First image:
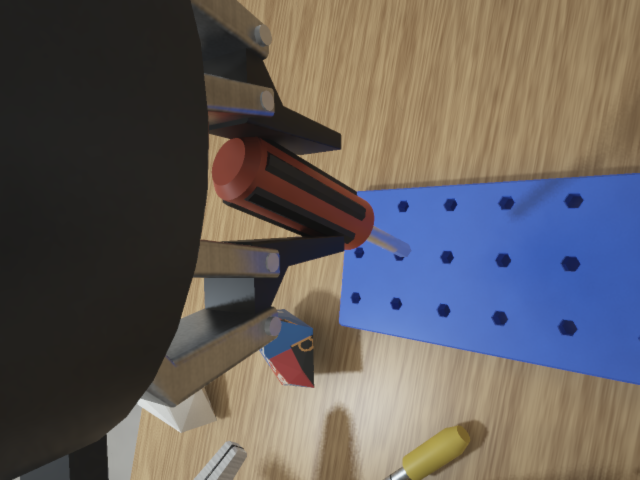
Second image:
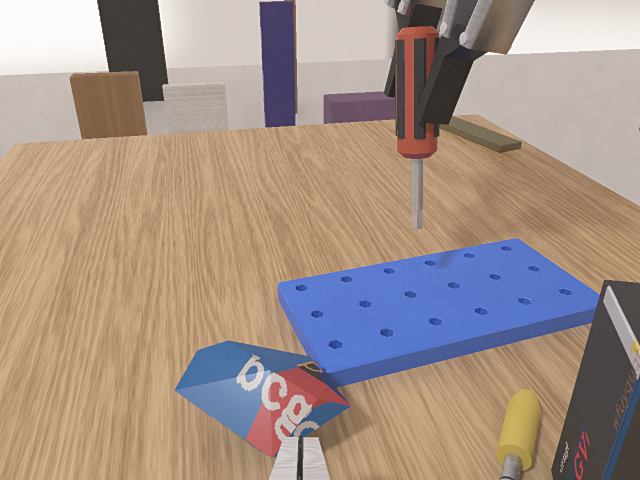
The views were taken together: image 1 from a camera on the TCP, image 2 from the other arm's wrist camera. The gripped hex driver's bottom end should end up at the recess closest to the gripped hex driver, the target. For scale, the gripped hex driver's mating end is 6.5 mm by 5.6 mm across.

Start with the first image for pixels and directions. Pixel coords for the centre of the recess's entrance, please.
[446, 257]

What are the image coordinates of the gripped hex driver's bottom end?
[405, 250]

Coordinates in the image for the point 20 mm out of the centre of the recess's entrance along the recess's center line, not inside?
[428, 254]

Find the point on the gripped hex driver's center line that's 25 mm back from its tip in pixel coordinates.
[373, 235]

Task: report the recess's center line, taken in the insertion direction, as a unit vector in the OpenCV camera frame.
[0.66, 0.10, 0.74]

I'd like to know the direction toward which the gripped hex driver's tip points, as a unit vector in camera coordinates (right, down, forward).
[0.63, 0.26, 0.73]

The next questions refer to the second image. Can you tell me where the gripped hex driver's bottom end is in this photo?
[416, 227]

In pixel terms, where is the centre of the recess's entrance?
[410, 294]

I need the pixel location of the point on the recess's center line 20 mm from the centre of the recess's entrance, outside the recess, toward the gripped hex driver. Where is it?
[413, 262]

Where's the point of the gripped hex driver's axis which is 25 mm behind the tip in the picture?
[416, 180]

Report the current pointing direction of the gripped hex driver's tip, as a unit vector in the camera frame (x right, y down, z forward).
[0.05, 0.95, 0.32]

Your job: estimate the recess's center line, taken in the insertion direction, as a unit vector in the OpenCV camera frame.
[0.00, 0.88, 0.47]

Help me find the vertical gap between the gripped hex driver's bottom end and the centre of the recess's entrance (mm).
41

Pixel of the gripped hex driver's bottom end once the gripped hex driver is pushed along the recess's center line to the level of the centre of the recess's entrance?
[410, 294]

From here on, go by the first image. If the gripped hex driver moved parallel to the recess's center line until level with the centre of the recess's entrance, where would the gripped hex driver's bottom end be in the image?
[446, 257]

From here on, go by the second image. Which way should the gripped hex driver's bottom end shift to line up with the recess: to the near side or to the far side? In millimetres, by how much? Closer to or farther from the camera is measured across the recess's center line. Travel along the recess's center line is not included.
0 mm

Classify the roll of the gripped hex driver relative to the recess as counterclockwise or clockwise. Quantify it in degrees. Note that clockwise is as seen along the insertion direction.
1.4° counterclockwise

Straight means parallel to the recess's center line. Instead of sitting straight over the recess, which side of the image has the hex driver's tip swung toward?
Right

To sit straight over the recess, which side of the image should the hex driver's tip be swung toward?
Left

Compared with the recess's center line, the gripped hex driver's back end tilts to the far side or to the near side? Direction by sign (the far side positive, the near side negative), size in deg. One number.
8.6

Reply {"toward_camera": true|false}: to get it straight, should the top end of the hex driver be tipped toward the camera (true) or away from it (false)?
{"toward_camera": true}
